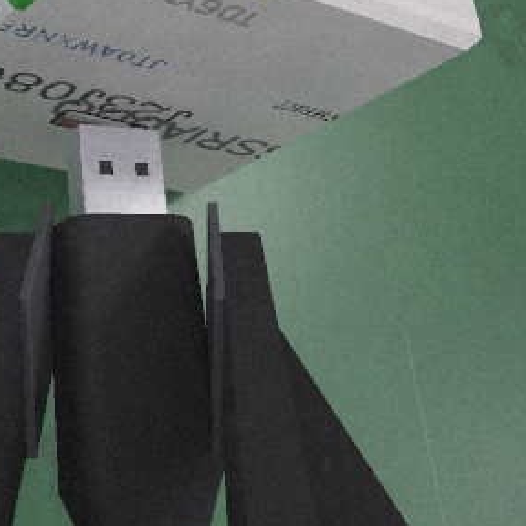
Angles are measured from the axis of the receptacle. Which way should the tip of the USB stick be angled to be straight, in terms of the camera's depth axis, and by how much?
Away from the camera, 3°
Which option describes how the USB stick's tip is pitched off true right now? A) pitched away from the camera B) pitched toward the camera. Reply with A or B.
B
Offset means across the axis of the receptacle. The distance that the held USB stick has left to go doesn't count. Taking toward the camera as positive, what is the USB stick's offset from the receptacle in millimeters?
5.2 mm
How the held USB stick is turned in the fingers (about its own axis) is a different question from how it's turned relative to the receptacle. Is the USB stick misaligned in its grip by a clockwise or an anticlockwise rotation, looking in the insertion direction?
Clockwise
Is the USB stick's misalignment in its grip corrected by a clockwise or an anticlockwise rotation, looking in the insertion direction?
Anticlockwise
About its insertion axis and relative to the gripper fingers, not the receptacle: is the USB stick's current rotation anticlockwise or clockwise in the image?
clockwise
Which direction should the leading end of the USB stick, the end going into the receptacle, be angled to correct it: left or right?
right
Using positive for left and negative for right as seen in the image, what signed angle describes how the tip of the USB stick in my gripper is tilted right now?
6°
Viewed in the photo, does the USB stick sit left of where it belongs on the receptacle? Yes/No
No
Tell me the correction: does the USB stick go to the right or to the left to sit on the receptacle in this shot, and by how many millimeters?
To the left, 1.7 millimeters
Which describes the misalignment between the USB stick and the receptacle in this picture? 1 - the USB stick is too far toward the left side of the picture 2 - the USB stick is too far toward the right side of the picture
2
